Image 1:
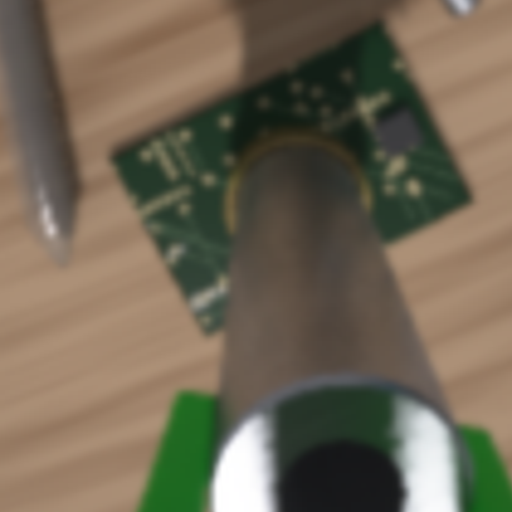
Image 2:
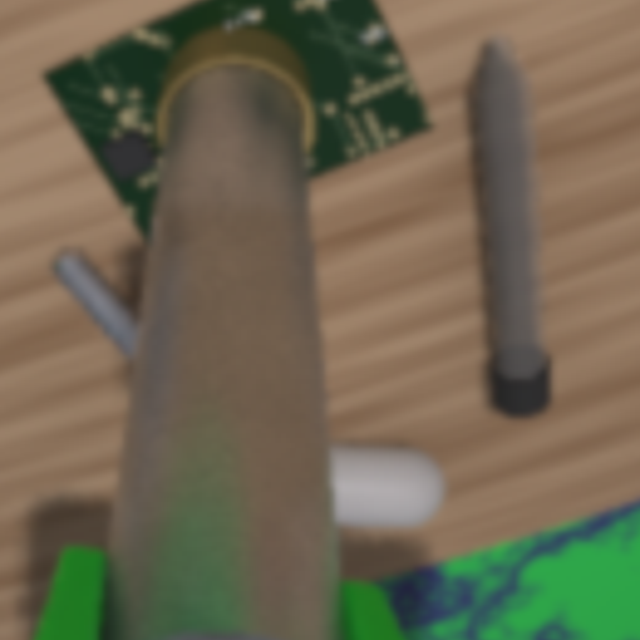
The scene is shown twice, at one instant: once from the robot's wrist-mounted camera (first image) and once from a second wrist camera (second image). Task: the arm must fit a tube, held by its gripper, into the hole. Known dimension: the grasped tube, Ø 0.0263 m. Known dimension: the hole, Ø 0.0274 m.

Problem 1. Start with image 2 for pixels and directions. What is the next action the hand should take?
It's lined up and straight, so slide it straight in.
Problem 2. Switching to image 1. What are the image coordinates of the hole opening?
(298, 207)
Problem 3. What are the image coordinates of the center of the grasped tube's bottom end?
(299, 208)
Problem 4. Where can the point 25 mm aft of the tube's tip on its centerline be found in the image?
(303, 237)
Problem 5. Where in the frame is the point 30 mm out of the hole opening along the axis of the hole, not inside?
(303, 242)
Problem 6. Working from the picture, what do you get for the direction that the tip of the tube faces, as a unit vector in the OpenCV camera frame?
[-0.04, -0.04, 1.00]
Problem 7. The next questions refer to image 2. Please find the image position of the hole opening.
(235, 128)
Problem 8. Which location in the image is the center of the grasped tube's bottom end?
(234, 129)
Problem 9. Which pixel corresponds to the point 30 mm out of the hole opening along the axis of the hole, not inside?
(233, 210)
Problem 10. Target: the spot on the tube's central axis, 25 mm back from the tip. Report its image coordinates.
(233, 194)
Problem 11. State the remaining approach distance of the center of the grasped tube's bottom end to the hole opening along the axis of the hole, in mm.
0.3 mm
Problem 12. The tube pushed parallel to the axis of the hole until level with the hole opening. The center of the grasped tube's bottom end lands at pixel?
(235, 128)
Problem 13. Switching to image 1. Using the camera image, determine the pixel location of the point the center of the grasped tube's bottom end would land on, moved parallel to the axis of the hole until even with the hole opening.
(299, 208)
